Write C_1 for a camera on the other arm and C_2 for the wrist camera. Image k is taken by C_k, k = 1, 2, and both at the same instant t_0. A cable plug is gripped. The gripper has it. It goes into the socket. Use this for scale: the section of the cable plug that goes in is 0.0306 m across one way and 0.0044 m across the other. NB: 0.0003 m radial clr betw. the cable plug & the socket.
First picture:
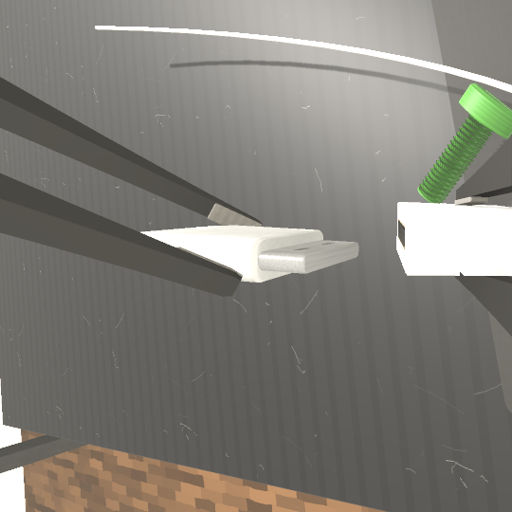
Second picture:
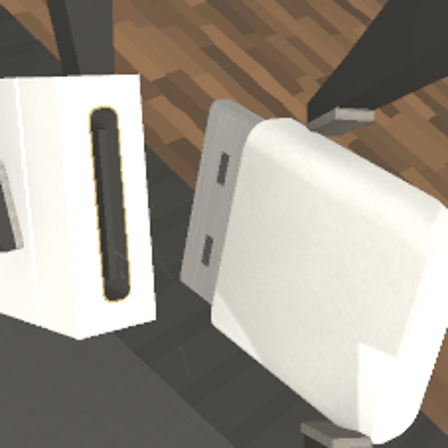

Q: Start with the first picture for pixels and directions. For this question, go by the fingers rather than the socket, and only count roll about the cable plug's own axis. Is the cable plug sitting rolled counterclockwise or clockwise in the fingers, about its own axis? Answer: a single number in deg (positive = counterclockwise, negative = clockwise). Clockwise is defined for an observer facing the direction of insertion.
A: 13

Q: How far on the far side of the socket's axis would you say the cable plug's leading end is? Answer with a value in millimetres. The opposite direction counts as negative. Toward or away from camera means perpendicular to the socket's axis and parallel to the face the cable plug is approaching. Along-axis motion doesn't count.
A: -1.8

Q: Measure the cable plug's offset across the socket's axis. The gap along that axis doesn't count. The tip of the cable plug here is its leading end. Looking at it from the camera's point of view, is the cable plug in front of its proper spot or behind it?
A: front

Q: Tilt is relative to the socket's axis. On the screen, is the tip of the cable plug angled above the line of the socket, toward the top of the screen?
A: No

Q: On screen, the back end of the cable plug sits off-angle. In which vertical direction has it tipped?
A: Up

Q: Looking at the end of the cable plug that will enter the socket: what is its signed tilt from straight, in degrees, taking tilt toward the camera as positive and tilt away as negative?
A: 20°

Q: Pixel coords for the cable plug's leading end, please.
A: (335, 256)

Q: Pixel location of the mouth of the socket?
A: (401, 232)

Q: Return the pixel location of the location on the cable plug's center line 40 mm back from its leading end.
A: (195, 246)

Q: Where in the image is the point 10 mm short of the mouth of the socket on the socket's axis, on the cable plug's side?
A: (362, 231)

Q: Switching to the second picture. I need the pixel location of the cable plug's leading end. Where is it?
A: (204, 193)

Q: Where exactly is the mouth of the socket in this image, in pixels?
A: (110, 206)

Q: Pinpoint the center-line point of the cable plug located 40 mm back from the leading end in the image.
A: (397, 325)

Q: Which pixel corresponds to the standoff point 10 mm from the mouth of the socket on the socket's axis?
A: (147, 211)

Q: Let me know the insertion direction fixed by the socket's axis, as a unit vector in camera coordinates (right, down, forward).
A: [-0.71, -0.13, 0.69]

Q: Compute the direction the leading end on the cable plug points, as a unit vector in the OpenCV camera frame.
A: [-0.68, -0.46, 0.57]

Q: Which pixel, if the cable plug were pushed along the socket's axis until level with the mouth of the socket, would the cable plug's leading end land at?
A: (141, 186)

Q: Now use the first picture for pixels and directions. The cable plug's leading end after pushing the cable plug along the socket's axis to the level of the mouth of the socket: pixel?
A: (401, 256)

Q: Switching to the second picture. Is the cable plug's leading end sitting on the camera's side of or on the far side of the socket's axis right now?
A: far side
